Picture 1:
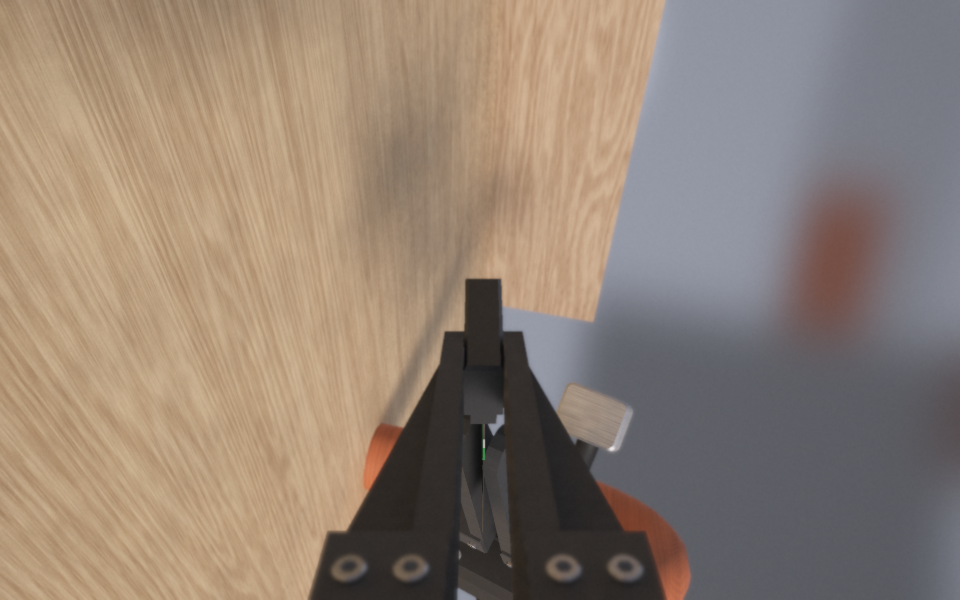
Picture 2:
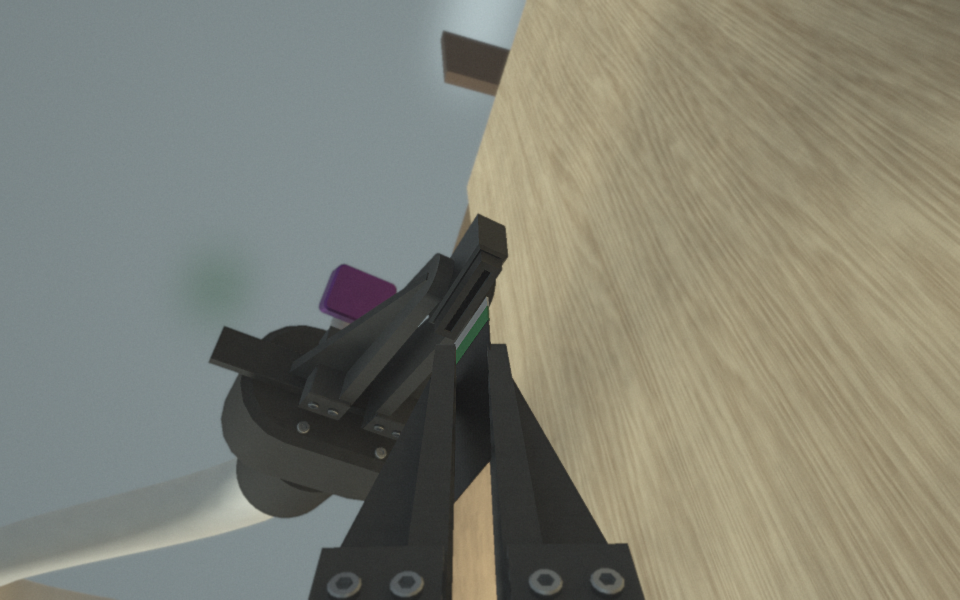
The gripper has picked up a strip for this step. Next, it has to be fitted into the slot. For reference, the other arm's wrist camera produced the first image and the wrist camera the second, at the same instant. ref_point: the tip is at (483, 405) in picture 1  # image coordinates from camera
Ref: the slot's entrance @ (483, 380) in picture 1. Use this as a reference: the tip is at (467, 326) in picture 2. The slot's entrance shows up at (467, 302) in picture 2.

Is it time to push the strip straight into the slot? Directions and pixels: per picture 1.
Yes. It's lined up and straight, so guide it straight in.
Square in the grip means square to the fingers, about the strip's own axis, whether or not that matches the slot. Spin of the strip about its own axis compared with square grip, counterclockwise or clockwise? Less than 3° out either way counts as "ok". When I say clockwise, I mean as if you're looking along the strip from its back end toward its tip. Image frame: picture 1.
Clockwise
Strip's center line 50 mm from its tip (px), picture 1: (482, 496)
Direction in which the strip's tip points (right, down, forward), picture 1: [0.00, -0.72, -0.69]
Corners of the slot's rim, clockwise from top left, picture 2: (484, 270), (490, 273), (450, 332), (445, 329)
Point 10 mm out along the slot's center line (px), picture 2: (467, 323)
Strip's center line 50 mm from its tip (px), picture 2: (469, 469)
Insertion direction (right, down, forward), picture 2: [-0.02, -0.61, 0.79]
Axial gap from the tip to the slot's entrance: 11.5 mm
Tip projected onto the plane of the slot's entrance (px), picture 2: (466, 301)
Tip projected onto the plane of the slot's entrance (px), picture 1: (484, 379)
